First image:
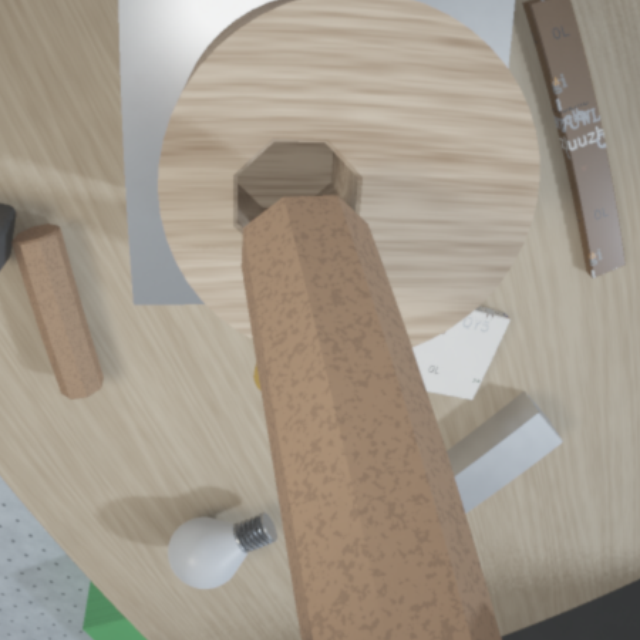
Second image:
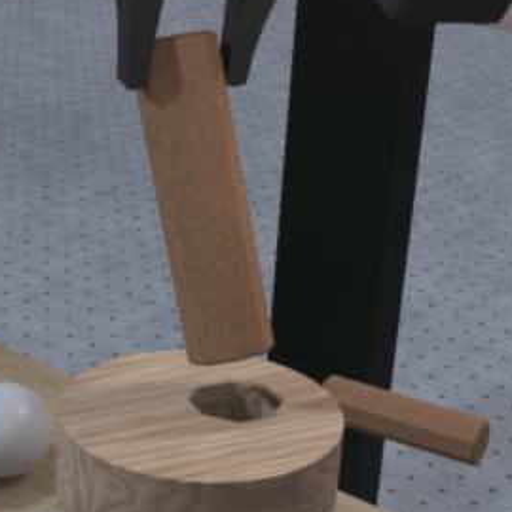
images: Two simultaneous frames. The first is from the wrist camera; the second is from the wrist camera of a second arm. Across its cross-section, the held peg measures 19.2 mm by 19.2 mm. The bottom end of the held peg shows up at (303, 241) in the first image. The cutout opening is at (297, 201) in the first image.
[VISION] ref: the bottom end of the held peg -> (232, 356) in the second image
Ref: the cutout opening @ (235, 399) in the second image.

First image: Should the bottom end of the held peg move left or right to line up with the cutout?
Right

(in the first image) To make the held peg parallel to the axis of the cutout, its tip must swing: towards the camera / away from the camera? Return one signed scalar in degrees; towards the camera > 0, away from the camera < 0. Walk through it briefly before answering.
If it were straight, the held peg would be seen about 22° from end-on
It's seen about 44° from end-on
Its tail end leans 44 - 22 = 22° away from the camera, so its tip points towards the camera
Final answer: -22
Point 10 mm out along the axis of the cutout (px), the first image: (304, 221)
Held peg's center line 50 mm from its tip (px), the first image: (378, 550)
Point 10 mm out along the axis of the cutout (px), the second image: (238, 361)
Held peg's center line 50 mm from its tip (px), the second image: (191, 145)
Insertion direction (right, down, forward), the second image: [-0.07, 0.90, 0.42]
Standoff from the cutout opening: 9.9 mm
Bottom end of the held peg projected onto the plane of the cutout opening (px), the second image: (229, 393)
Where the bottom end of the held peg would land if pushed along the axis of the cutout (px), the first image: (296, 220)
